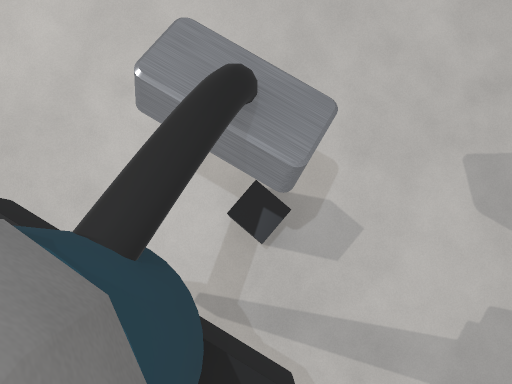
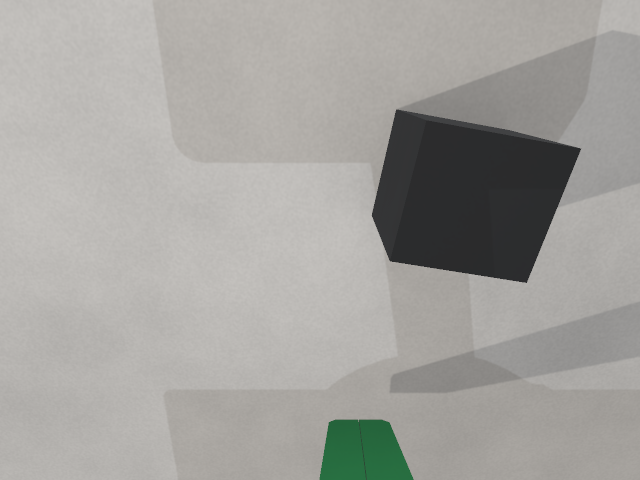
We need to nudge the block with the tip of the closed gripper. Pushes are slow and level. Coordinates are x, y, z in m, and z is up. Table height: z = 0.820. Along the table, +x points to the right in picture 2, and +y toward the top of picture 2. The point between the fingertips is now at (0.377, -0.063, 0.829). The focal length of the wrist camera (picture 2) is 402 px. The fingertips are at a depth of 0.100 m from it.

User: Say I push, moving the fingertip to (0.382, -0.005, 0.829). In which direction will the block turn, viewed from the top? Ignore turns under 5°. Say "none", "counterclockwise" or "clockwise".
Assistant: clockwise

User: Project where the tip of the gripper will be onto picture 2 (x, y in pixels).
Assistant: (391, 200)

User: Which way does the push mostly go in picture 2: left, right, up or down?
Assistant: up

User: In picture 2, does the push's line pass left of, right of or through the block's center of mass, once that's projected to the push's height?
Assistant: Left of it

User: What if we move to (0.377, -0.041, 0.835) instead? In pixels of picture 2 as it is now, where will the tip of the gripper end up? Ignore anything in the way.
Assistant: (361, 373)
